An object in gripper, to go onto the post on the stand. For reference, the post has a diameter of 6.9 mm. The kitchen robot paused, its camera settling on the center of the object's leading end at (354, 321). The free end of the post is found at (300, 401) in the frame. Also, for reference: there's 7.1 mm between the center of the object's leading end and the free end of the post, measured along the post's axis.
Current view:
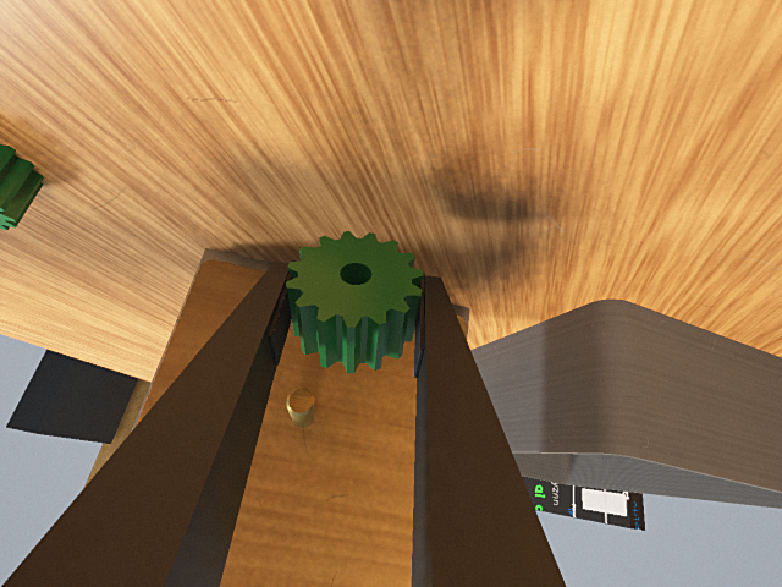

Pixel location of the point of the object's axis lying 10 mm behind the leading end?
(355, 294)
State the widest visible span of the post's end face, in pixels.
24
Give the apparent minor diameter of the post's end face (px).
22
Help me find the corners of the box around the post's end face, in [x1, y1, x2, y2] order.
[288, 389, 312, 413]
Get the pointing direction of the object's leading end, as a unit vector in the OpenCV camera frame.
[-0.08, 0.69, 0.72]
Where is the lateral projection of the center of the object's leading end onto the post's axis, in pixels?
(299, 397)
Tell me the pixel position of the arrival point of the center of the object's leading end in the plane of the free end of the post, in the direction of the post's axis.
(352, 330)
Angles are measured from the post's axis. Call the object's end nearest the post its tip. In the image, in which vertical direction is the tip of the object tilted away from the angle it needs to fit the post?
Down
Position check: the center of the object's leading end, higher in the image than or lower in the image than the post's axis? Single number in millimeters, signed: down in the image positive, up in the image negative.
-18.9
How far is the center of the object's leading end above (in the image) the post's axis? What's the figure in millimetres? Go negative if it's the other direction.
18.9
